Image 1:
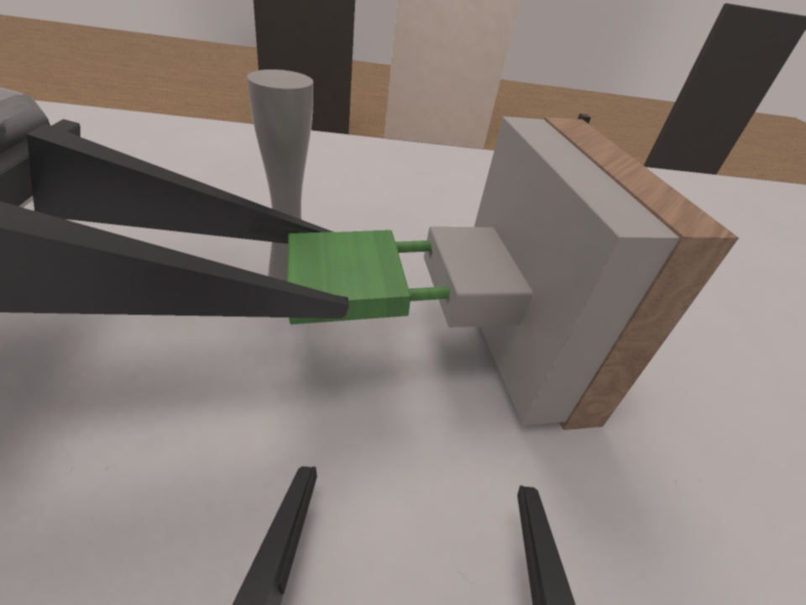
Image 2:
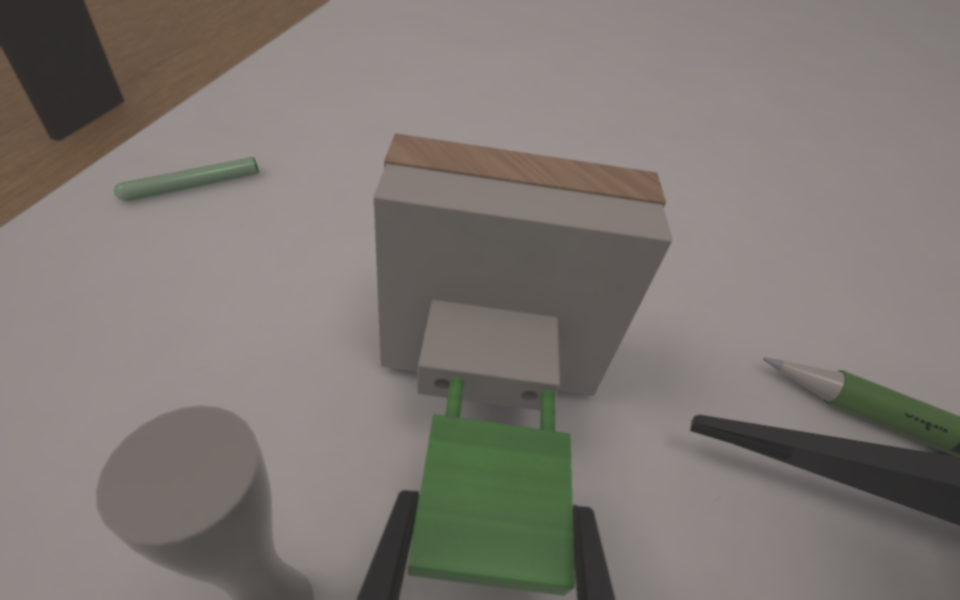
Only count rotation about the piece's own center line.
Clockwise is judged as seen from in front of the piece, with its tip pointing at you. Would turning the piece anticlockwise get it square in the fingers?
no
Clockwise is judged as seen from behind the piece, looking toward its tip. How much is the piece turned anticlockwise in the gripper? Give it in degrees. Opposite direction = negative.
-7
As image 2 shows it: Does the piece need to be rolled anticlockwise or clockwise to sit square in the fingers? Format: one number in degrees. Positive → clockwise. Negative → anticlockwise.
-7
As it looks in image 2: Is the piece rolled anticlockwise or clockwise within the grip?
clockwise
